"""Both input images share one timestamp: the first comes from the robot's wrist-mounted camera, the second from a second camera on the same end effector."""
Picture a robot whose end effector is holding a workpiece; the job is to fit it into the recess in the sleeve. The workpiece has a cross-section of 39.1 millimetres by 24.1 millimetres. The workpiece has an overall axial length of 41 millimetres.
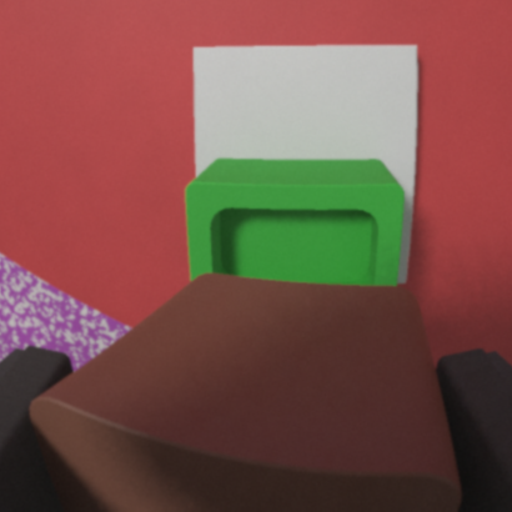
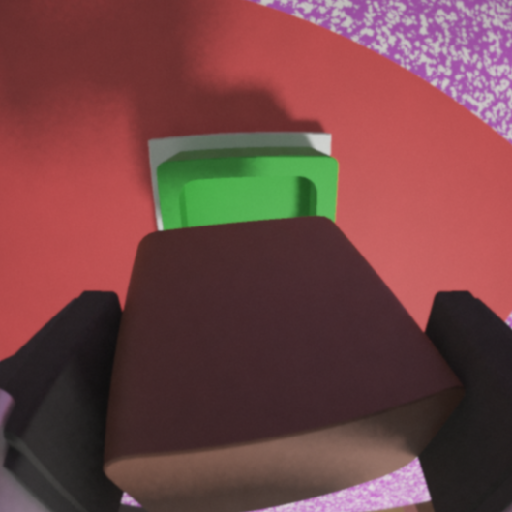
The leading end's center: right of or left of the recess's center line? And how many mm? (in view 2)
left, 2 mm

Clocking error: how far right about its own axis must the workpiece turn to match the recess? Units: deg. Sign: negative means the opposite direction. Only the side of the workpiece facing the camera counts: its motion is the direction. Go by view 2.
0.0

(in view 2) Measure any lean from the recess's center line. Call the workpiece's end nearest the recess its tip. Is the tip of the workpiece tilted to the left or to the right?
The tip is tilted to the left.

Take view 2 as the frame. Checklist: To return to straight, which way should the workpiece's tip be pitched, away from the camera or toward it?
The tip should be pitched 7.4° away from the camera.

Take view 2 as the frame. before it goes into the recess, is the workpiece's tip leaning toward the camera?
yes
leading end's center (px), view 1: (298, 343)
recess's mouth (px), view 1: (293, 258)
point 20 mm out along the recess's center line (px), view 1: (288, 298)
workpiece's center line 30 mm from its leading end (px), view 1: (251, 462)
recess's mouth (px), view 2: (249, 219)
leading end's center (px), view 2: (241, 275)
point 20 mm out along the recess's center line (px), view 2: (251, 245)
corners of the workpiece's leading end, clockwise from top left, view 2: (132, 233), (340, 213), (326, 308), (157, 331)
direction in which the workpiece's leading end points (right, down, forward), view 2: [-0.23, -0.57, 0.79]
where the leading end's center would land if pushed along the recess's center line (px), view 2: (240, 220)
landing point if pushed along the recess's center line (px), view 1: (303, 258)

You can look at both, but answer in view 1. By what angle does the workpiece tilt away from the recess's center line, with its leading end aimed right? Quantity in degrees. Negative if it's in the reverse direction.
7.9

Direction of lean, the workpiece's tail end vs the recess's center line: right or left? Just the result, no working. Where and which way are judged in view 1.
left

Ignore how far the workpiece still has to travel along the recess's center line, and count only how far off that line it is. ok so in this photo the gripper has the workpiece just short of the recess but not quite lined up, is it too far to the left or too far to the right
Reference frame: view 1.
too far to the right

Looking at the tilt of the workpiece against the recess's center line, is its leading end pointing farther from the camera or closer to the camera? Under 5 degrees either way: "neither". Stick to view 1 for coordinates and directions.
farther

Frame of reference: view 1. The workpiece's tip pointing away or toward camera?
away
